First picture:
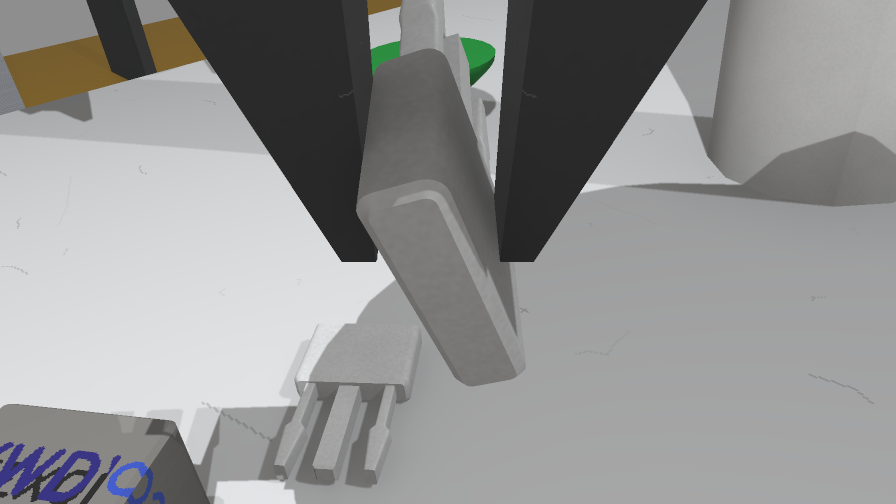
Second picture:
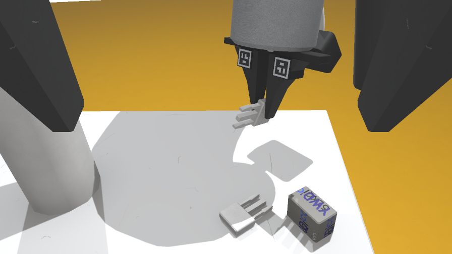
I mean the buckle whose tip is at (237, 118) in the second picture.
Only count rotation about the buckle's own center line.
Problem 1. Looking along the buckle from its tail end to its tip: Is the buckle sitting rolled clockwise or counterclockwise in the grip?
Counterclockwise
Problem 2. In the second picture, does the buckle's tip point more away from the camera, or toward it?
Toward
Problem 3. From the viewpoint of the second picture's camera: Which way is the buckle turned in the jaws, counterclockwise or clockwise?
Clockwise
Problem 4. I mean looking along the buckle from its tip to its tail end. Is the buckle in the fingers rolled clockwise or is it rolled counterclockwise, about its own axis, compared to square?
Clockwise
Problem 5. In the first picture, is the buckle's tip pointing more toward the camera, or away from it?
Away
